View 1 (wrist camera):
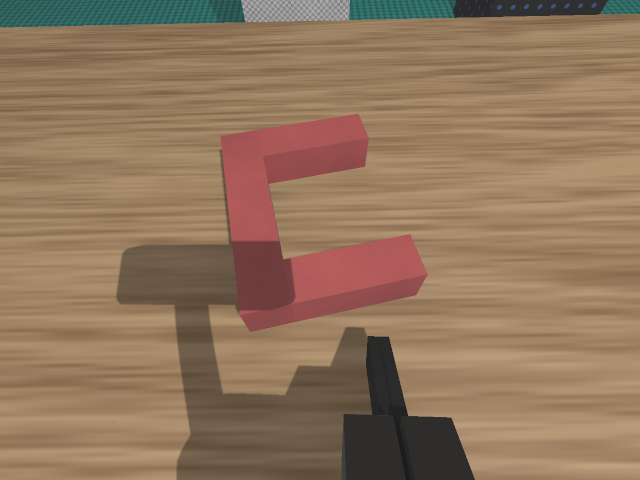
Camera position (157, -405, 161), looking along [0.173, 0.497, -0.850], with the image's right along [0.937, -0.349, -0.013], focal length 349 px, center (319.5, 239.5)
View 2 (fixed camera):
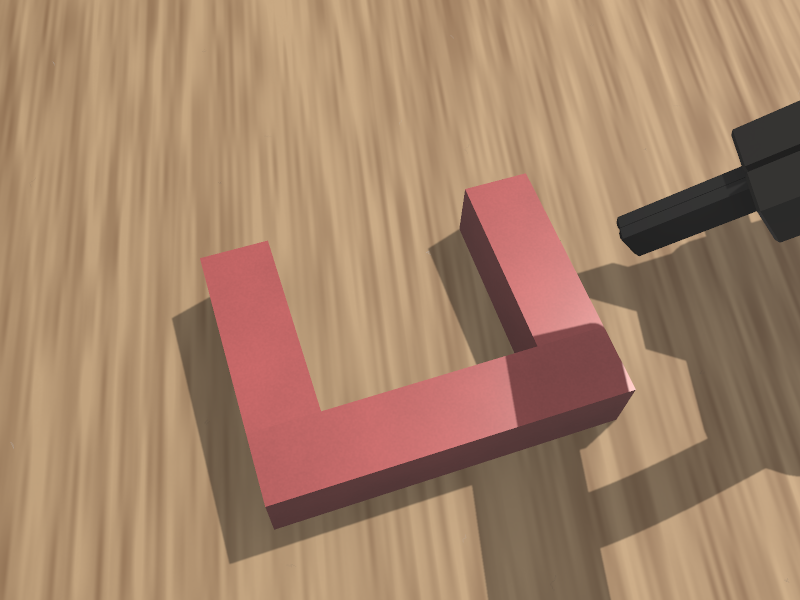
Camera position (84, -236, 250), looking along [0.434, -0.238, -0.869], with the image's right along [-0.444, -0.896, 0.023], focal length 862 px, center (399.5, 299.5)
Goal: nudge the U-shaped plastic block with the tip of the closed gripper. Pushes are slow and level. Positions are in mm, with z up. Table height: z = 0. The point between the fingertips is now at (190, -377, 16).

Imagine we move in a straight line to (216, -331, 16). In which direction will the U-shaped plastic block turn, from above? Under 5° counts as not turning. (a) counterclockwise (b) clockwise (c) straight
a

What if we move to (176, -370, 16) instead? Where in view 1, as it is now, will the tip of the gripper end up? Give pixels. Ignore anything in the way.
(338, 343)

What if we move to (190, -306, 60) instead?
(314, 153)

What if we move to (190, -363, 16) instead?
(362, 317)

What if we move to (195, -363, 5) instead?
(370, 321)

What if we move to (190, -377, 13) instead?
(376, 350)

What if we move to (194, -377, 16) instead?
(386, 345)
